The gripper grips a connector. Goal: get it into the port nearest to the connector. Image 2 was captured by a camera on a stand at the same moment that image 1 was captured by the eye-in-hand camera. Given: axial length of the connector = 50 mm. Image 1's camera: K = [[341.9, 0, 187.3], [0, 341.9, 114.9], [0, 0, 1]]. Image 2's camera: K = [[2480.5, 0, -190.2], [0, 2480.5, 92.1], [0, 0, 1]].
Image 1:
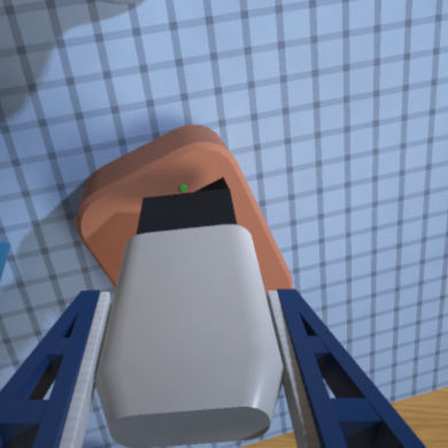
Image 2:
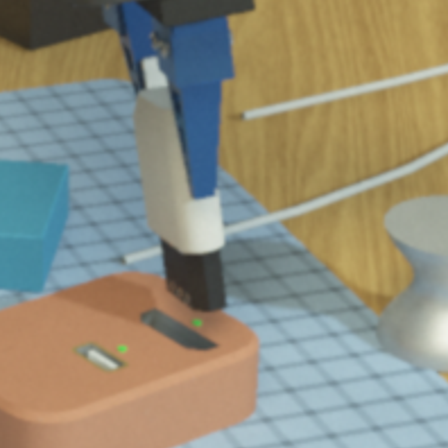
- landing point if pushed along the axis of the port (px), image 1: [184, 190]
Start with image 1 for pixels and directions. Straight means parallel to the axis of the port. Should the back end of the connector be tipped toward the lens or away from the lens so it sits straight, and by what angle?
Toward the lens, 5°
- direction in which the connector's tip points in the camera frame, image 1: [0.00, -0.39, 0.92]
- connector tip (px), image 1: [187, 203]
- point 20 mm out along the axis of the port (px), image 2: [177, 255]
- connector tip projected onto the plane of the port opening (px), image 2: [192, 324]
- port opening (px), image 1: [192, 205]
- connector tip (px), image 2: [193, 297]
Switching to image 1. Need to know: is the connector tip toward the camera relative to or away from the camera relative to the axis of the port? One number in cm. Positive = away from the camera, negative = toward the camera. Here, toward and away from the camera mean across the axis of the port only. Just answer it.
-0.55
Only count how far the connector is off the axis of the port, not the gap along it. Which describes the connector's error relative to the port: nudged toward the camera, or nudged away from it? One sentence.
It's nudged toward the camera.
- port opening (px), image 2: [175, 330]
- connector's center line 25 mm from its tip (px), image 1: [188, 278]
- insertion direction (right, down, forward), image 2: [0.03, 0.92, 0.38]
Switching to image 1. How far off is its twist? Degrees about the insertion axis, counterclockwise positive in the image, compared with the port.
-18
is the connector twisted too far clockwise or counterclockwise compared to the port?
clockwise
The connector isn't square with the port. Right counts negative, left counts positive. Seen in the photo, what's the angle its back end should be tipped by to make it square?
-10°
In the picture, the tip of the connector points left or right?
right
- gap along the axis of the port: 0.72 cm
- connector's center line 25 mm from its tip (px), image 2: [180, 199]
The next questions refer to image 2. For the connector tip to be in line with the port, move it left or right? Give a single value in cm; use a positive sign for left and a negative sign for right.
+0.41
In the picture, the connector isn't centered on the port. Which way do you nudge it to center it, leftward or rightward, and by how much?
Leftward, 4.1 mm
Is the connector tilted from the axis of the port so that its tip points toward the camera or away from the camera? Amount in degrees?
6° toward
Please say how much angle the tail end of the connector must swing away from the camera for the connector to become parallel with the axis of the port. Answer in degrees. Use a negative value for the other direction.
-6
